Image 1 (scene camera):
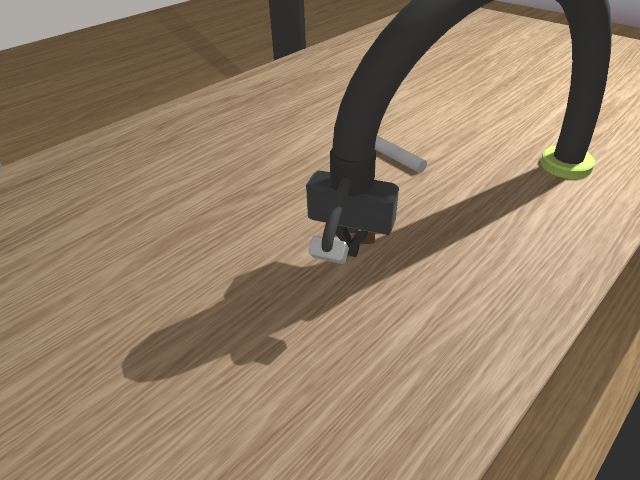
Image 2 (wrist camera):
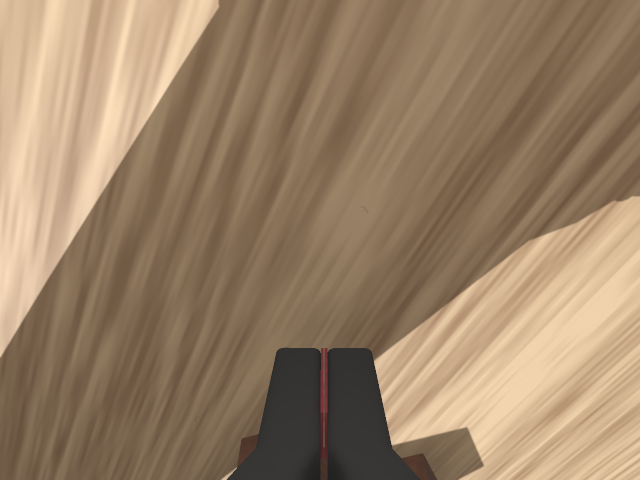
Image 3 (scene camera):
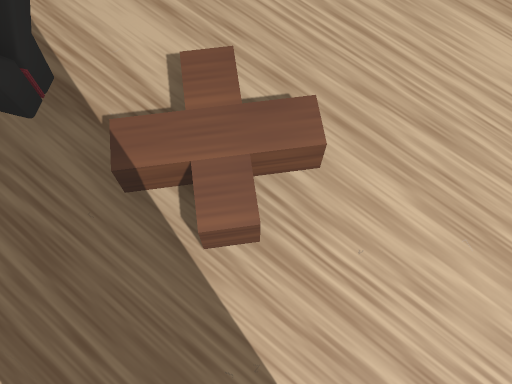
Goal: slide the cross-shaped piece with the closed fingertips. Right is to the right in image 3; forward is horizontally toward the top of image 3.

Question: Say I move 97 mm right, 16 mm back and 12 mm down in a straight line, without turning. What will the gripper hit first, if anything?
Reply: The cross-shaped piece
